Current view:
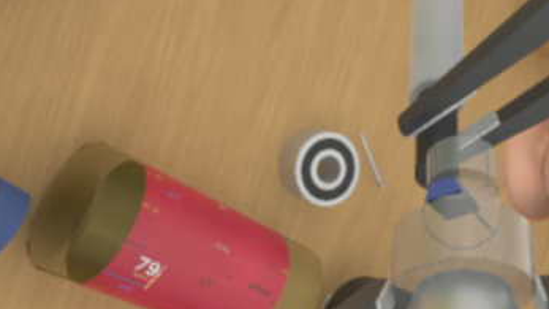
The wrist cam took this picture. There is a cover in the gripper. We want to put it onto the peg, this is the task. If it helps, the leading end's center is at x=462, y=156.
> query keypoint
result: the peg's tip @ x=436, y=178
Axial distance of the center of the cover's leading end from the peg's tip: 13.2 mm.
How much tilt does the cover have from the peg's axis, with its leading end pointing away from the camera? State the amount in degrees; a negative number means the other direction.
-8
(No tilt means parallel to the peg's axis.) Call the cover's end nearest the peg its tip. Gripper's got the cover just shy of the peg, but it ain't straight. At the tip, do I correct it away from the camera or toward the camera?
Away
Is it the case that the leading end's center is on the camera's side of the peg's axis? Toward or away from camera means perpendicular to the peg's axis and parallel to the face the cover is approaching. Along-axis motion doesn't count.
Yes
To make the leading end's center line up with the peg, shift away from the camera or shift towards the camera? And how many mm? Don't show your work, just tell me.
21 mm away
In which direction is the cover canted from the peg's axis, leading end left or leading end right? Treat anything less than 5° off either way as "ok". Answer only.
ok
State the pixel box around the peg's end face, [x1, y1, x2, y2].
[417, 164, 456, 191]
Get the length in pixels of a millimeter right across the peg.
3.7
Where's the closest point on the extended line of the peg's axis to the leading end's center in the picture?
x=436, y=216
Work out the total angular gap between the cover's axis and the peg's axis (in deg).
8
